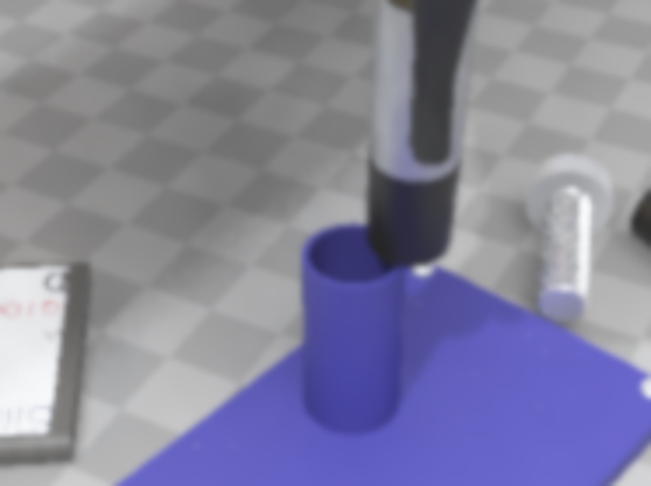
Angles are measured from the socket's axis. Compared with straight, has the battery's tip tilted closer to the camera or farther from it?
Farther from the camera.

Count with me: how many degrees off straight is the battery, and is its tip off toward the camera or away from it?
10.3 degrees, away from the camera.

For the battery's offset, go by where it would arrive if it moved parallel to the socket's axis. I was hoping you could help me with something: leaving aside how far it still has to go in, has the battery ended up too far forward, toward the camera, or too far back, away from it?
back

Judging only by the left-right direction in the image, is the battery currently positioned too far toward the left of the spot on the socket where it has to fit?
No
